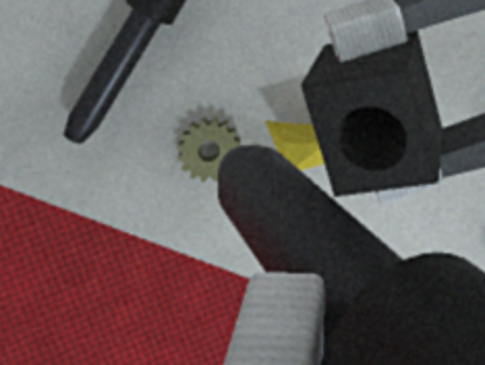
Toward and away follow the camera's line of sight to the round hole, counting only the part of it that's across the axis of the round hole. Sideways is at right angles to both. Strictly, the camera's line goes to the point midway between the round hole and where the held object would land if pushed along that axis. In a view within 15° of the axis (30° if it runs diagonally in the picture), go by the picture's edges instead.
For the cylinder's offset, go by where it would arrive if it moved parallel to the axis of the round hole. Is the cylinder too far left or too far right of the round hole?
left
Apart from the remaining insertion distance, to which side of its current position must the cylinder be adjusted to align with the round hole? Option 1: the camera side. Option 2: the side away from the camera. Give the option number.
1
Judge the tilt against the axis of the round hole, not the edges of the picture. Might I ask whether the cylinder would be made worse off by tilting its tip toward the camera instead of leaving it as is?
No
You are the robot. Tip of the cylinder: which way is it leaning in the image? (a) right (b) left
b
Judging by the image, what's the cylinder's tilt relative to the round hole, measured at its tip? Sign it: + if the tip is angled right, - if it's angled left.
-28°
